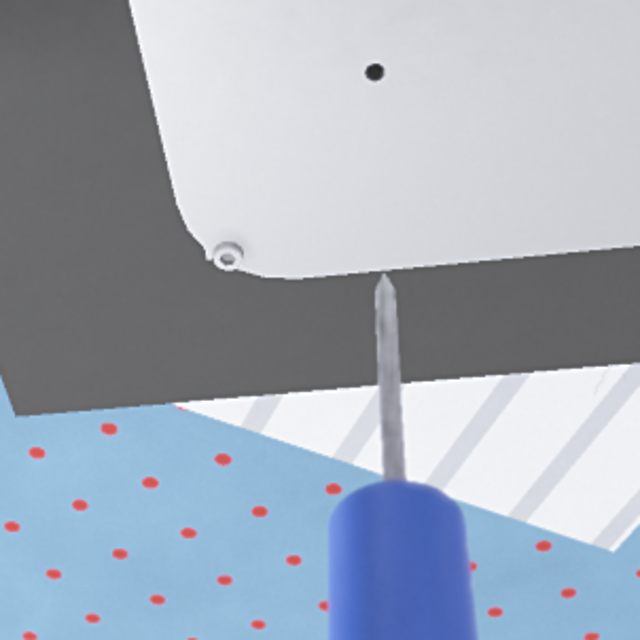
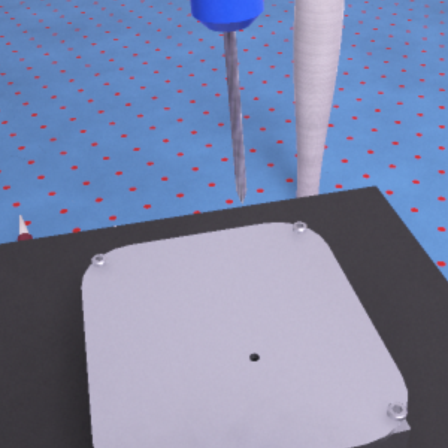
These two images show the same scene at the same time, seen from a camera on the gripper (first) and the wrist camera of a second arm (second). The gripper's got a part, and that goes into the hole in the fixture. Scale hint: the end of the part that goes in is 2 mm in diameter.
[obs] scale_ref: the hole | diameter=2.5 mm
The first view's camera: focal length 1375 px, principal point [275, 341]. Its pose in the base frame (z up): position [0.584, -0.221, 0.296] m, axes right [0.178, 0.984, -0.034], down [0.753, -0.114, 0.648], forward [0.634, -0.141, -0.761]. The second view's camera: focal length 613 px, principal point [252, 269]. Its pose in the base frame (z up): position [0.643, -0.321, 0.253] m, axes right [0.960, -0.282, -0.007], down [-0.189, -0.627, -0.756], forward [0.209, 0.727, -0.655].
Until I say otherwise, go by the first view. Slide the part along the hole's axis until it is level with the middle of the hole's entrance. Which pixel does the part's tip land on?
[374, 57]
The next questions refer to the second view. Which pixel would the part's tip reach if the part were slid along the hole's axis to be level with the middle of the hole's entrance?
[245, 358]
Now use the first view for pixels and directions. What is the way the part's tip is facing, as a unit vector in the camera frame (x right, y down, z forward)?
[0.03, -0.61, 0.79]
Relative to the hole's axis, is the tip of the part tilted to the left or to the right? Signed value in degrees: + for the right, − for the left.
0
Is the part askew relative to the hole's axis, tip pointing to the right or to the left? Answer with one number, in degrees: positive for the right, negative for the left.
0
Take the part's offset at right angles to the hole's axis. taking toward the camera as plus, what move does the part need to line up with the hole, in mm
-2.1 mm
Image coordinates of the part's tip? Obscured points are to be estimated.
[384, 275]
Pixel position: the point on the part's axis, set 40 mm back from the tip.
[399, 574]
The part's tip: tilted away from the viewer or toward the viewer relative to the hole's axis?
Away
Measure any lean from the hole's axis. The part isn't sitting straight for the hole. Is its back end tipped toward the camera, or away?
Toward
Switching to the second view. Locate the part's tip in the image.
[242, 203]
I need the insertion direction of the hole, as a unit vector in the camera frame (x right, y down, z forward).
[0.01, 0.76, 0.65]
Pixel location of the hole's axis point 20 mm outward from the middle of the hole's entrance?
[254, 295]
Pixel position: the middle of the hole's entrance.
[254, 357]
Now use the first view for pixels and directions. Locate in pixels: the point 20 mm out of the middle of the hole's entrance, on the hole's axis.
[378, 160]
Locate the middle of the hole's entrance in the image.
[375, 72]
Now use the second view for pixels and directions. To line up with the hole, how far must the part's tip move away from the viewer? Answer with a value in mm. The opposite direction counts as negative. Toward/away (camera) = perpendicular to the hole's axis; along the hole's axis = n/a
0.3
